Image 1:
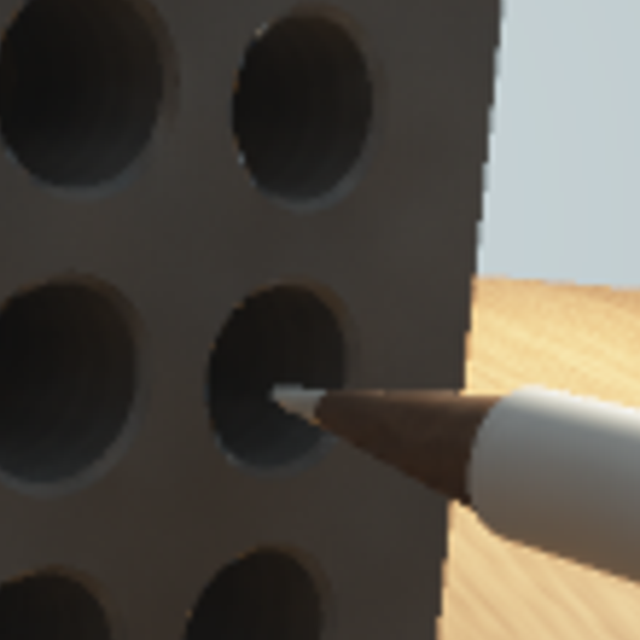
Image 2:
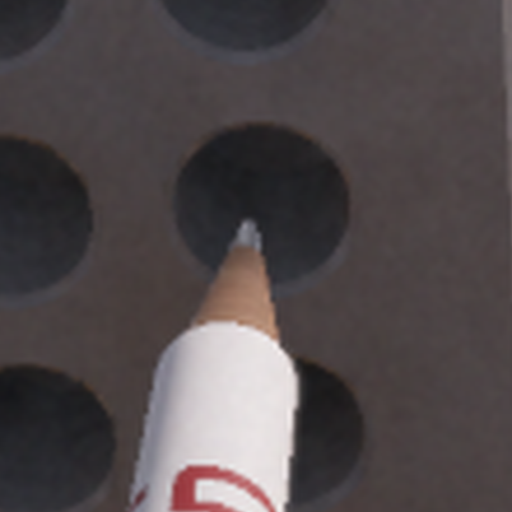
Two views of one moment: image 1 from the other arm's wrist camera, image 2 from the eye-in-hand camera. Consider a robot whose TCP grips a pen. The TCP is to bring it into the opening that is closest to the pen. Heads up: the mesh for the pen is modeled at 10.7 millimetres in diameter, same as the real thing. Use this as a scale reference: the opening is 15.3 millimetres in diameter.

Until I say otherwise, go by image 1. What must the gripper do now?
It's lined up and straight, so slide it straight in.
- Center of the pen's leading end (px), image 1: (276, 394)
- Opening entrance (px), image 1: (285, 378)
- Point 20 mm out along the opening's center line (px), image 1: (472, 429)
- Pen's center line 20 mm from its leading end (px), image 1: (461, 446)
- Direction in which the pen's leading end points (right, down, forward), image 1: [-0.55, -0.10, 0.83]
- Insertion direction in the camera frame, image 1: [-0.56, -0.10, 0.82]
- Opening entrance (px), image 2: (260, 211)
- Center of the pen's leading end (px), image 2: (249, 225)
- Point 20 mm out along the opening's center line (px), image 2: (244, 332)
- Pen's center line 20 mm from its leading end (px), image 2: (231, 347)
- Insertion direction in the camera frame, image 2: [0.02, -0.30, 0.95]
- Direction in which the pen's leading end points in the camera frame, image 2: [0.02, -0.30, 0.95]
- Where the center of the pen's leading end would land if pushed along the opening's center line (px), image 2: (249, 224)
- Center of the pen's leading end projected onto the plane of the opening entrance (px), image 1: (274, 393)
